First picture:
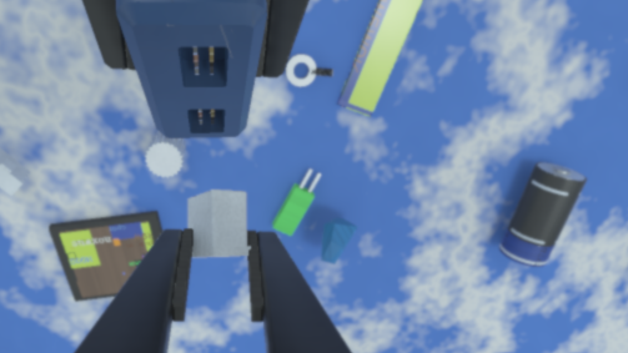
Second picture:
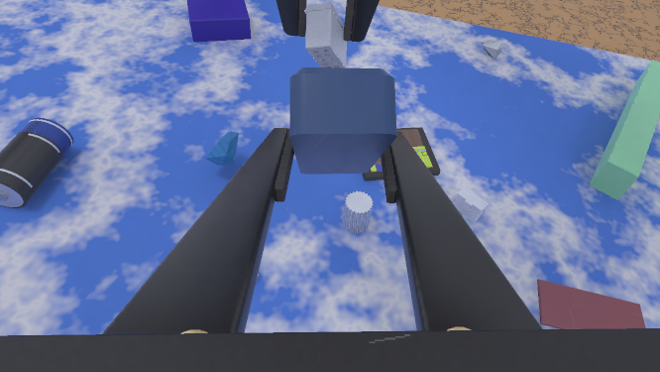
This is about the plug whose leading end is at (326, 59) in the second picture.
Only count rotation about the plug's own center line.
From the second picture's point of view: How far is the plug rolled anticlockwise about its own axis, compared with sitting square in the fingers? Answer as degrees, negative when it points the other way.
22
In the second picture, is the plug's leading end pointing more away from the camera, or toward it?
toward
